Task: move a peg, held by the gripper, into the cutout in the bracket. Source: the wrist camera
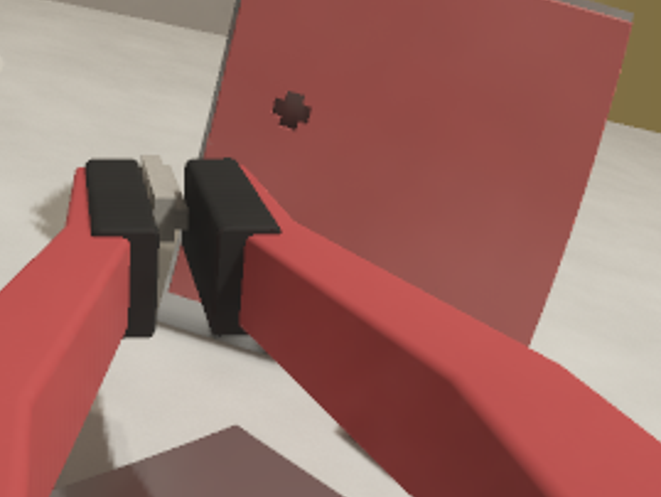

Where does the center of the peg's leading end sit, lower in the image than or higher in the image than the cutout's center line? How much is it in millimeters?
Lower, 7.6 mm
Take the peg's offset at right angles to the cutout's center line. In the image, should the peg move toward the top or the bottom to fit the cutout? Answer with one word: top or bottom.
top
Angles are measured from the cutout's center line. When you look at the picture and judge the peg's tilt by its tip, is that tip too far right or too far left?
The tip is too far left.
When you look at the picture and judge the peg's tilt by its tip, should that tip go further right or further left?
The tip should go further right.
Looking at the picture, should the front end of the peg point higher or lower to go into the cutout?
lower
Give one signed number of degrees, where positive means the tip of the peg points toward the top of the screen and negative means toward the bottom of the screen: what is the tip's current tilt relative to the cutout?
4
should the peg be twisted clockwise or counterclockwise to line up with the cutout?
clockwise
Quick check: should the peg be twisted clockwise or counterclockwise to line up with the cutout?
clockwise
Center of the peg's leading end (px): [150, 174]
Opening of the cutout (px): [291, 111]
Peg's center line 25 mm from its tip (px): [164, 218]
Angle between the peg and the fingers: 0°
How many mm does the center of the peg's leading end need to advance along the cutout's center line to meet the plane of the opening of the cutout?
Unclear when looking along the axis: roughly 19 to 41 mm. A side view would settle it.
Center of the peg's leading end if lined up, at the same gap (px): [273, 143]
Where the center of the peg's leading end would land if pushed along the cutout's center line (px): [188, 138]
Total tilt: 20°
